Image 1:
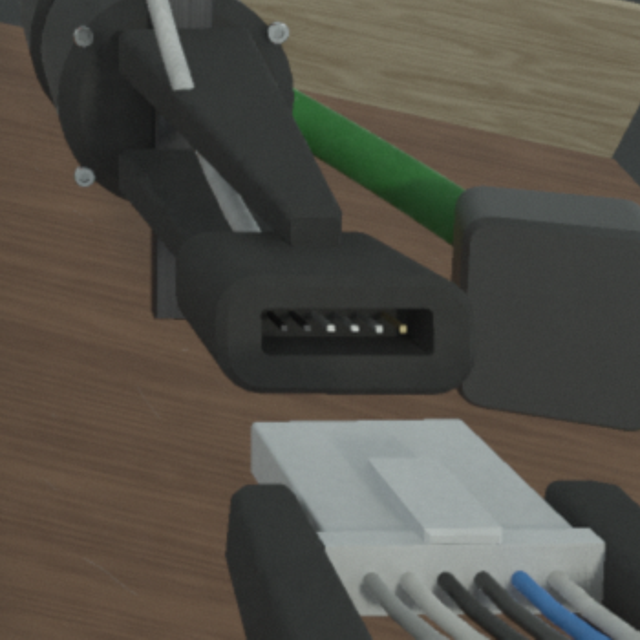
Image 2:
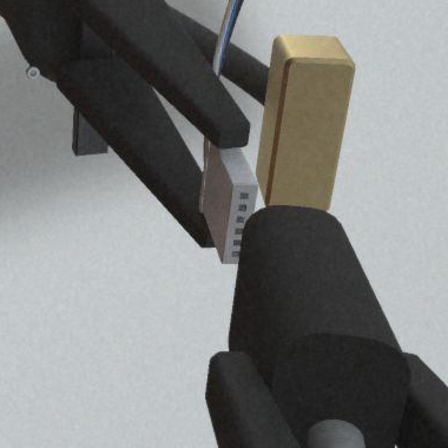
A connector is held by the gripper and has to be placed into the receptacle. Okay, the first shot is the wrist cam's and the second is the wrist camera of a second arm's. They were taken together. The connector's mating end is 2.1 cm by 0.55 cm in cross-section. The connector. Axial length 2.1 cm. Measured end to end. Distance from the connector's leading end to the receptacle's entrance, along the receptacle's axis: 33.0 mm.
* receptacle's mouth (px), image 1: [347, 331]
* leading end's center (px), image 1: [355, 445]
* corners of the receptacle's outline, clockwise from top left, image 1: [260, 308], [433, 308], [434, 355], [262, 355]
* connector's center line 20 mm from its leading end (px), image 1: [456, 570]
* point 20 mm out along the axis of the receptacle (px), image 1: [408, 384]
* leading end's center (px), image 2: [239, 225]
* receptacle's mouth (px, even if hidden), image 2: [287, 288]
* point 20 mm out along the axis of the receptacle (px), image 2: [265, 220]
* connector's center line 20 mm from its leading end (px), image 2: [217, 171]
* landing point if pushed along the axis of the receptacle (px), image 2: [267, 337]
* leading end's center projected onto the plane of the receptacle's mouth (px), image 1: [267, 346]
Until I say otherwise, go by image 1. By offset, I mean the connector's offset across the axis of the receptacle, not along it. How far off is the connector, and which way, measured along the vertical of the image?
2.1 mm toward the bottom
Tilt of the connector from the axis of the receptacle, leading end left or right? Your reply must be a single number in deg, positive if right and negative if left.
-4
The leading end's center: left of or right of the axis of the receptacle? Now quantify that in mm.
left, 10.1 mm
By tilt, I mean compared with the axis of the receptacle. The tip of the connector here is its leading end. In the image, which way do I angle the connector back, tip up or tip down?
Tip down
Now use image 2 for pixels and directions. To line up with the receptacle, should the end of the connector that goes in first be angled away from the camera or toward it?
toward
